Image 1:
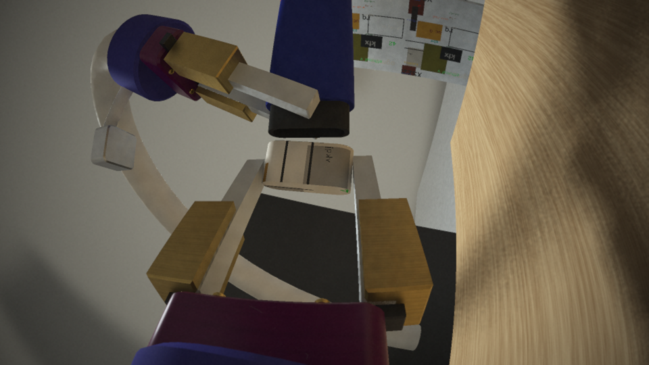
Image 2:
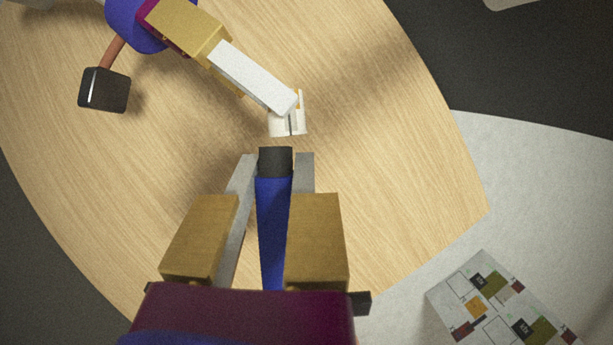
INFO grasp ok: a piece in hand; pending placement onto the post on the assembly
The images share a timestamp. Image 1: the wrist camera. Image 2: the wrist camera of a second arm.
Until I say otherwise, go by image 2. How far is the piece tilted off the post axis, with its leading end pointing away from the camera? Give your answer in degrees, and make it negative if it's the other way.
+3.7

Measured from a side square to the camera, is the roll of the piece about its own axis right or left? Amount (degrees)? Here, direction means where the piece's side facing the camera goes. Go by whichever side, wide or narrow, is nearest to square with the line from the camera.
left, 4.8°

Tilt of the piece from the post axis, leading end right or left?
right

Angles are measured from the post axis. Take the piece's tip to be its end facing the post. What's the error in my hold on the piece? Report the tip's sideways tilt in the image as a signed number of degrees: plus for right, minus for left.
4.2°
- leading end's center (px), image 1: (310, 148)
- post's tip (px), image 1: (308, 132)
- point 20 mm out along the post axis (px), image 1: (307, 162)
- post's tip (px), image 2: (277, 146)
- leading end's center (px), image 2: (290, 135)
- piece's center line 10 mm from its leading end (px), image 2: (288, 120)
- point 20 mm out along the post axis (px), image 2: (276, 117)
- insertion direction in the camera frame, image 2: [0.03, 1.00, 0.06]
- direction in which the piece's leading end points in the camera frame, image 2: [0.10, 0.99, 0.13]
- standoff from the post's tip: 8 mm
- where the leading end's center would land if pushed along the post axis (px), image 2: (290, 146)
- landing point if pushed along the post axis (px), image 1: (310, 137)
